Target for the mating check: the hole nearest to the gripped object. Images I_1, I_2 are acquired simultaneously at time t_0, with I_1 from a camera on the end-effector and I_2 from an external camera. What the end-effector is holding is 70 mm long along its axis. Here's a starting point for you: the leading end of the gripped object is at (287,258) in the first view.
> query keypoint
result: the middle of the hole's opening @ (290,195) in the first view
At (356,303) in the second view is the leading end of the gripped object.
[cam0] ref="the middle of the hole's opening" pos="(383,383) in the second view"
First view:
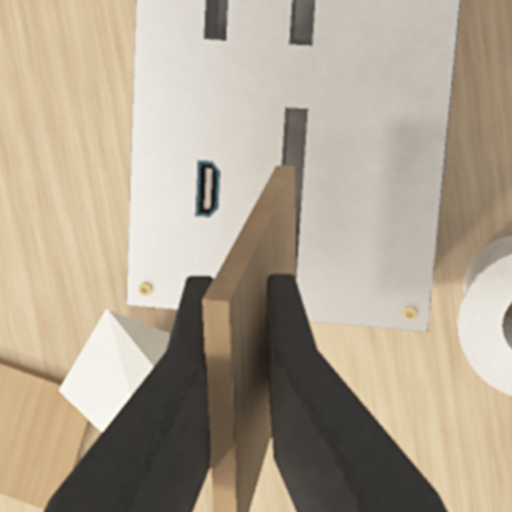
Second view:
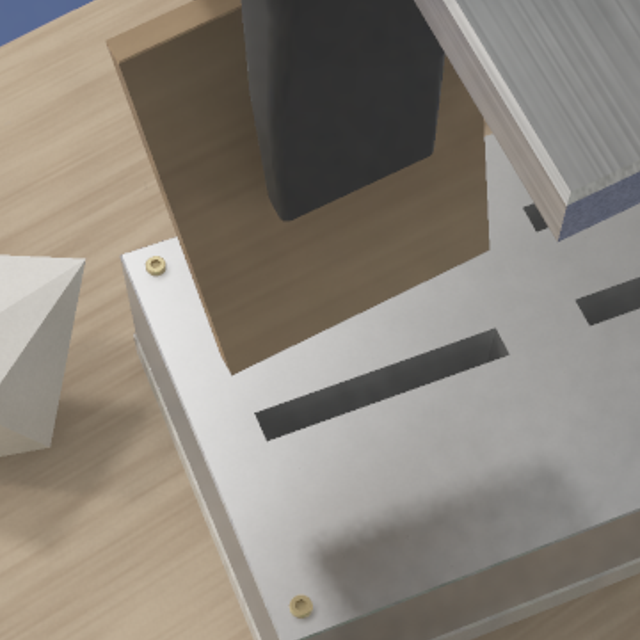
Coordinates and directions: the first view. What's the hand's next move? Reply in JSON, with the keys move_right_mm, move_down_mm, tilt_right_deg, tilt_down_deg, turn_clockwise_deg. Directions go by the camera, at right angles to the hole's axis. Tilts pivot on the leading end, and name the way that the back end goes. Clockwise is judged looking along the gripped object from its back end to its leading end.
{"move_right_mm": -1.0, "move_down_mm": -7.4, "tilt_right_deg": 6, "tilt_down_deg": -7, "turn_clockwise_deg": 4}

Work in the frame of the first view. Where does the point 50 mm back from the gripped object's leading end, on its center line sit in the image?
(245,367)

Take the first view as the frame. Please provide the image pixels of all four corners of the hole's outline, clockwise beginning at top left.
(284,106), (308,108), (296,281), (273,279)

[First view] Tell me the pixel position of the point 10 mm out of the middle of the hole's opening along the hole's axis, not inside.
(288,204)

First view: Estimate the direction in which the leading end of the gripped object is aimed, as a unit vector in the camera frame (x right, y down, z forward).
[0.21, -0.29, 0.94]

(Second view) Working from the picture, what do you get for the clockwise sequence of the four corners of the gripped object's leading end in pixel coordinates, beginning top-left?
(221,356), (476,232), (489,251), (231,376)

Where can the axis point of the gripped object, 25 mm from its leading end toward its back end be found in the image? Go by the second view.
(337,206)

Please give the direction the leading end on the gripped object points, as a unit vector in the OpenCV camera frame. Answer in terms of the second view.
[0.13, 0.46, 0.88]

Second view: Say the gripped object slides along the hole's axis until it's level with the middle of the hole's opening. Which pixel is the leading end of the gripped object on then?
(349,402)

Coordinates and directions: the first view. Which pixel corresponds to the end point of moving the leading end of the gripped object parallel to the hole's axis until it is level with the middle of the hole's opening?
(294,222)
